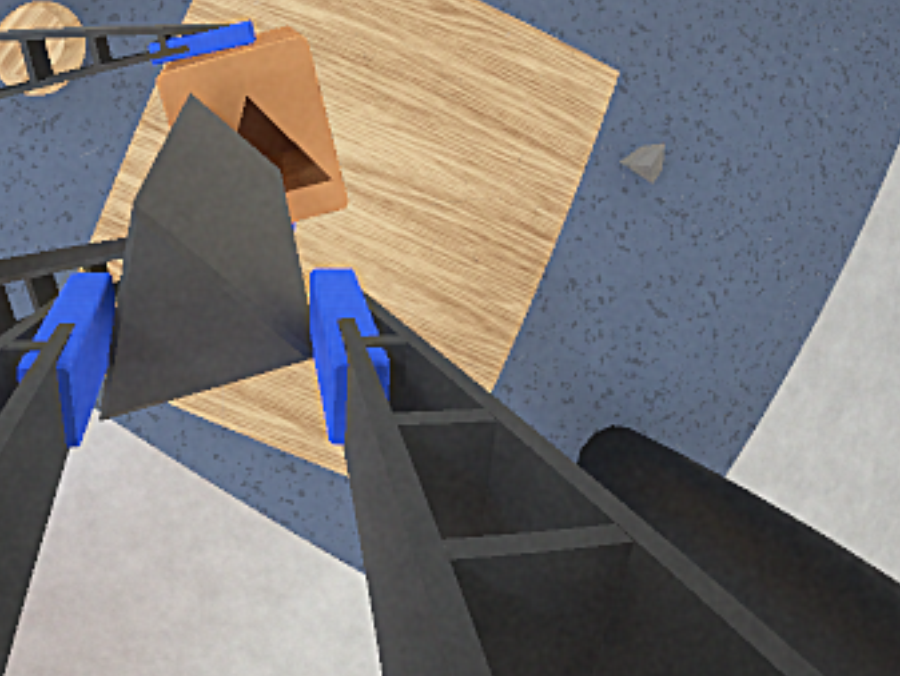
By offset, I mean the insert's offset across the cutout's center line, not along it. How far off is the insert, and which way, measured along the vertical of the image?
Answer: 3.3 mm toward the top

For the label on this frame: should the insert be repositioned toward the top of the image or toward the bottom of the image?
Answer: Bottom

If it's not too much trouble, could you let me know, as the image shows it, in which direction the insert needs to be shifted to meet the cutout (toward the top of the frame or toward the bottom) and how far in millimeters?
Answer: Toward the bottom of the frame, 3.3 mm

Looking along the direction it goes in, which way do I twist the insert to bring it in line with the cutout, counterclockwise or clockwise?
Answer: Twist it 3.2° clockwise.

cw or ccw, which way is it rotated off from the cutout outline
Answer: ccw

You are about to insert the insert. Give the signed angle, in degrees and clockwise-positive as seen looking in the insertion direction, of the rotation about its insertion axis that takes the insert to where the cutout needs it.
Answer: +3.2°

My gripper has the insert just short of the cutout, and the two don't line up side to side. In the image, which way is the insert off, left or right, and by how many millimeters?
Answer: Left, 16.4 mm

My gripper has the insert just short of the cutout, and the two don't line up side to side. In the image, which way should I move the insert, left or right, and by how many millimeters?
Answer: Right, 16.4 mm

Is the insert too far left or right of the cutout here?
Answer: left
